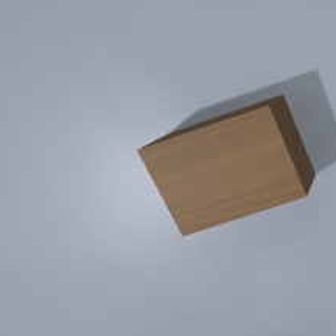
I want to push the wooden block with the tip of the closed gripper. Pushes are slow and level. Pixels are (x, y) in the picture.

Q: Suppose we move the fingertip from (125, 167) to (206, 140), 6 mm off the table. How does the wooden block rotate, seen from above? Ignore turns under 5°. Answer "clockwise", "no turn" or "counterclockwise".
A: clockwise
